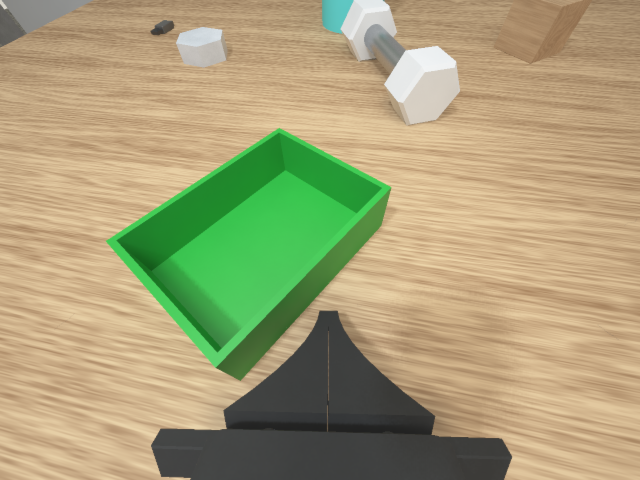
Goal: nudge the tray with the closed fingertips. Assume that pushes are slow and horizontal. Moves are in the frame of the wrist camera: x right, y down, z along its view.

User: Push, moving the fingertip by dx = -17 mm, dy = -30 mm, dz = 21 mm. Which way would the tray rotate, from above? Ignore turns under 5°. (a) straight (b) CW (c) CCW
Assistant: c

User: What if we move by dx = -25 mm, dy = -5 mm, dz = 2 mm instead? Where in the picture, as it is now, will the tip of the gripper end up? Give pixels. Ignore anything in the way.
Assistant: (282, 311)
